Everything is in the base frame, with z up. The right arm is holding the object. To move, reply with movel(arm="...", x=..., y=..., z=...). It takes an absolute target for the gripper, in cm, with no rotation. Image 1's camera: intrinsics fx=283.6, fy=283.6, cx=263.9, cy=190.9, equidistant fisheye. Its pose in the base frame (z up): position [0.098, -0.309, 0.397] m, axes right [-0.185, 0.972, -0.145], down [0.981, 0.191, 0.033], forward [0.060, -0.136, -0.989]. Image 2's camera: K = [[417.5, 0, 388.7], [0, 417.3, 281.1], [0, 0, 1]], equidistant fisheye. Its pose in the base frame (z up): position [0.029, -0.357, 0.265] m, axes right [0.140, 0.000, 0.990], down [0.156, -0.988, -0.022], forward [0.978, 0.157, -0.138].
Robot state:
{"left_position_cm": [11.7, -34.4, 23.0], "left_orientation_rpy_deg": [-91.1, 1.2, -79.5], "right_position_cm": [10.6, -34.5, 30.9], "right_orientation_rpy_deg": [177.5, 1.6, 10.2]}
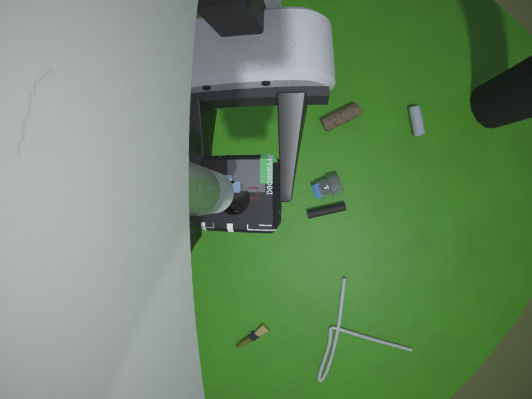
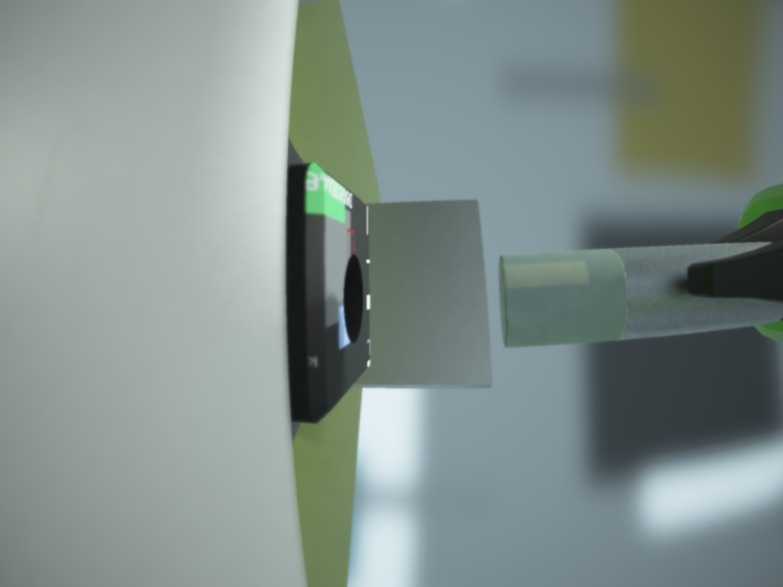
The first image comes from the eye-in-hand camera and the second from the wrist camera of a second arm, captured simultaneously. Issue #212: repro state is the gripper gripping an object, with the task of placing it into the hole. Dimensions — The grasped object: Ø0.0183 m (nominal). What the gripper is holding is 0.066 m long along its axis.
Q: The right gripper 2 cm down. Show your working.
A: Now at [10.6, -34.5, 30.9]
Move by [0.0, 0.0, -2.0]
x: 10.6 + 0.0 = 10.6
y: -34.5 + 0.0 = -34.5
z: 30.9 - 2.0 = 28.9
So: movel(arm="right", x=10.6, y=-34.5, z=28.9)
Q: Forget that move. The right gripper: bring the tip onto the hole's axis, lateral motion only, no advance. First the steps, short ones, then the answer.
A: Now at [10.6, -34.5, 30.9]
Move by [0.4, 0.1, 0.0]
x: 10.6 + 0.4 = 11.0
y: -34.5 + 0.1 = -34.4
z: 30.9 + 0.0 = 30.9
So: movel(arm="right", x=11.0, y=-34.4, z=30.9)
